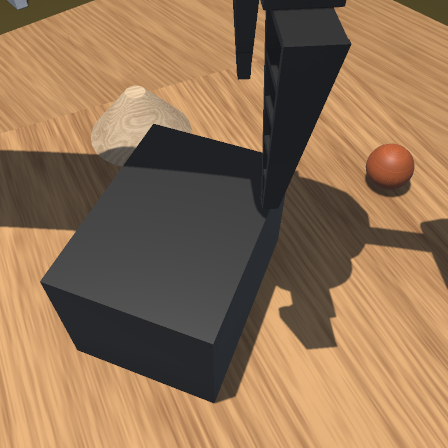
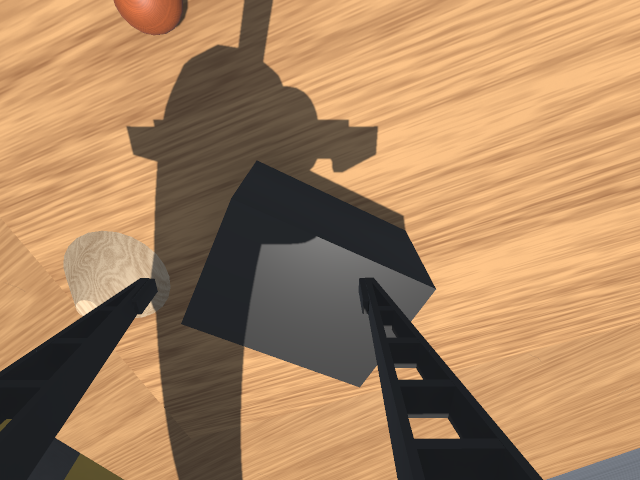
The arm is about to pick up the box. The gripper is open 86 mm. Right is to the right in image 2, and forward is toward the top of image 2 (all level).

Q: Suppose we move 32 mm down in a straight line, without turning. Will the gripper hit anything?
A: No.
